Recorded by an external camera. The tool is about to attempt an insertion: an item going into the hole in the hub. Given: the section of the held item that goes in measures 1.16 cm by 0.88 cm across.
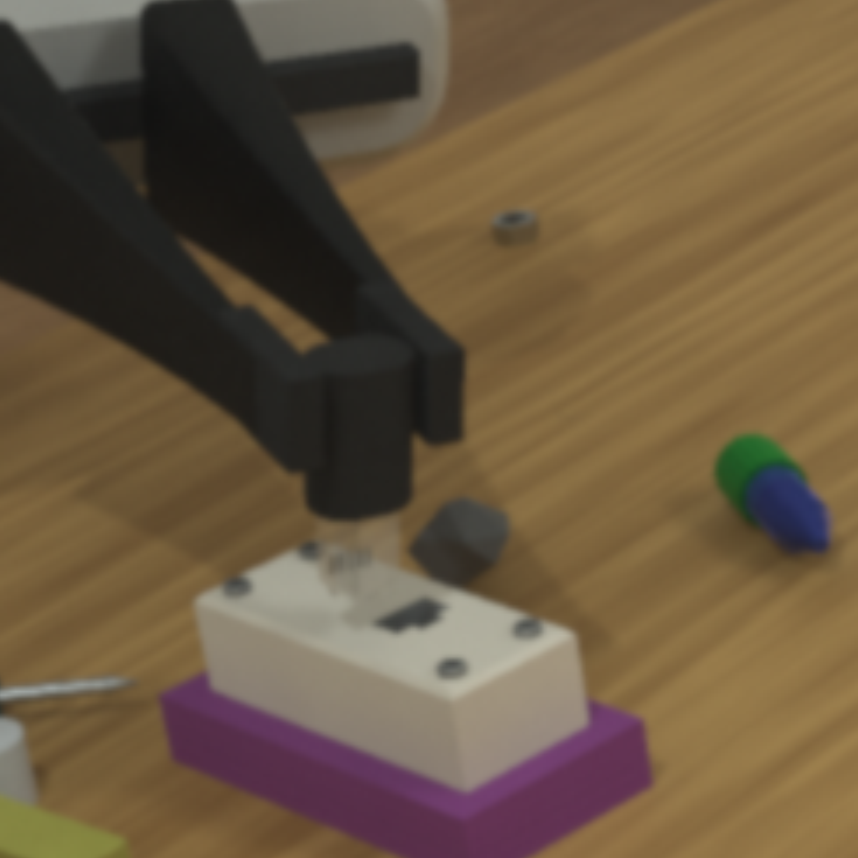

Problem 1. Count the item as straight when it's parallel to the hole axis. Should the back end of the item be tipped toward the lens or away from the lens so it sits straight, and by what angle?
Away from the lens, 5°
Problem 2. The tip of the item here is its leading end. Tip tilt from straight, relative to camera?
5° away from the camera.
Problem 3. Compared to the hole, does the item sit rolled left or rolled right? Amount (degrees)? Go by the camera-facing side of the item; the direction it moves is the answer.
16 degrees left
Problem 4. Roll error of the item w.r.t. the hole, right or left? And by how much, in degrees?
16 degrees left
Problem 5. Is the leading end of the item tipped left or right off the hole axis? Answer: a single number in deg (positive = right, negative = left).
-9
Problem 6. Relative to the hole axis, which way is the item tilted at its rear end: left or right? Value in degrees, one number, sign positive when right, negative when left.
9
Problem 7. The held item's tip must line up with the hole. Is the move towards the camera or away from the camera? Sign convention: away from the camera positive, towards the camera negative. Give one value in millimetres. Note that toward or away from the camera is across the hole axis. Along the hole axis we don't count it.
2.3
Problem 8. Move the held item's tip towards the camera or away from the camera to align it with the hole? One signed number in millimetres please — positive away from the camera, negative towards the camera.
2.3
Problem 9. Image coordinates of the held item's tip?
[358, 581]
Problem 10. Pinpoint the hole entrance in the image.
[410, 615]
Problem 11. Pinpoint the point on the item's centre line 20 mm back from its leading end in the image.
[358, 475]
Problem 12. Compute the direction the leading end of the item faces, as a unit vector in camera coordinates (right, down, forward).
[-0.11, 0.85, 0.51]
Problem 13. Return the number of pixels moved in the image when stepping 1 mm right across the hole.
6.0
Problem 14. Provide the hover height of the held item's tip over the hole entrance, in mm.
8.9
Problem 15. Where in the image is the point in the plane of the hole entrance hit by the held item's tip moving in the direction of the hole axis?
[367, 628]
